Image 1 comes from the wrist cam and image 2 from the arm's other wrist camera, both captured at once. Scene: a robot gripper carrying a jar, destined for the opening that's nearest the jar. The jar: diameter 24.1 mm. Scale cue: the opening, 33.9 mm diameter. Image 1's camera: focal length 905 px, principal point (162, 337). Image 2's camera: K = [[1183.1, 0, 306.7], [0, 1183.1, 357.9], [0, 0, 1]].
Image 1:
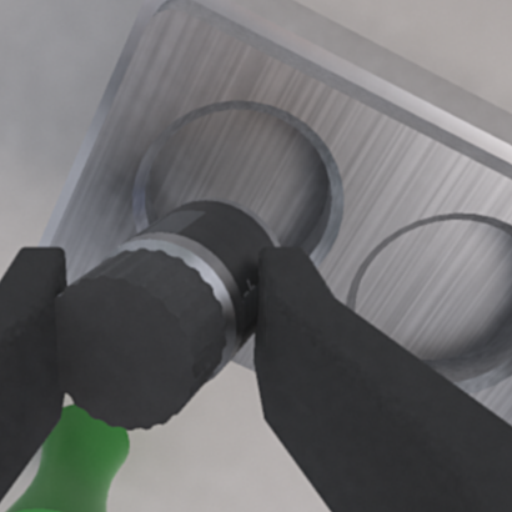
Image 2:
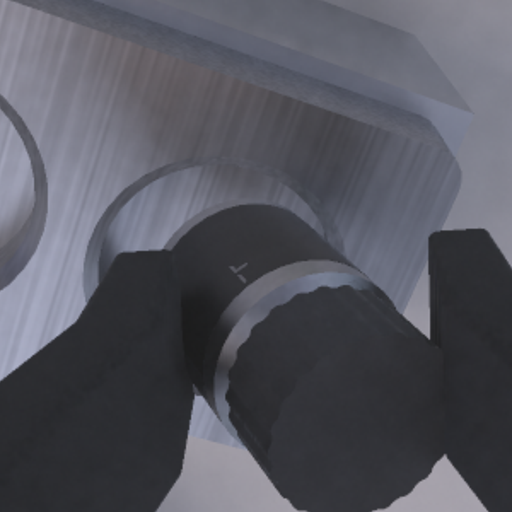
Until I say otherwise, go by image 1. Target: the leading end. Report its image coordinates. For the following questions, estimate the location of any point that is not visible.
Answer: (221, 262)
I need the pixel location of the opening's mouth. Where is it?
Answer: (236, 206)
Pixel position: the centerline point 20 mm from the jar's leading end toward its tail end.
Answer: (174, 304)
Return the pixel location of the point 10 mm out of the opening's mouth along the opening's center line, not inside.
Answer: (235, 226)
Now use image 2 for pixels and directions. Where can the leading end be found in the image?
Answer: (231, 279)
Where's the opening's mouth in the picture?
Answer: (217, 282)
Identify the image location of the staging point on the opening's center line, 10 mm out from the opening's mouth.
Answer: (219, 313)
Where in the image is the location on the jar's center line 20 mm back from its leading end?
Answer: (292, 347)
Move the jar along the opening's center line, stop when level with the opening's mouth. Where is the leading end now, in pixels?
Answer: (227, 243)
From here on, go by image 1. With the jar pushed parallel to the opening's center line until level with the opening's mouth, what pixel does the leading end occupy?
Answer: (224, 237)
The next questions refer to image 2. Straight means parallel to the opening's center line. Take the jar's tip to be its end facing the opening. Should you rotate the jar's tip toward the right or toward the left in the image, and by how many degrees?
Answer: Toward the right, 19°
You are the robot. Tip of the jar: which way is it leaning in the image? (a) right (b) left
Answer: b
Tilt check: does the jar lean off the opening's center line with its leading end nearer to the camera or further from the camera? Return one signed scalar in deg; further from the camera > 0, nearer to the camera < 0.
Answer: -2
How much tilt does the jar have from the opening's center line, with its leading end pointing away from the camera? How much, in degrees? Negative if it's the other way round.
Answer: -2
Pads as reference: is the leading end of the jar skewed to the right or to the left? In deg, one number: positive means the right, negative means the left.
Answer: -24
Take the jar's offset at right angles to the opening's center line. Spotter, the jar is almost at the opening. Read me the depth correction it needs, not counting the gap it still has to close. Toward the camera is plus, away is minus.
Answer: -6 mm
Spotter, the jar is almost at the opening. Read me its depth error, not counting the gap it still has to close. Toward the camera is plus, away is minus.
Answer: +6 mm
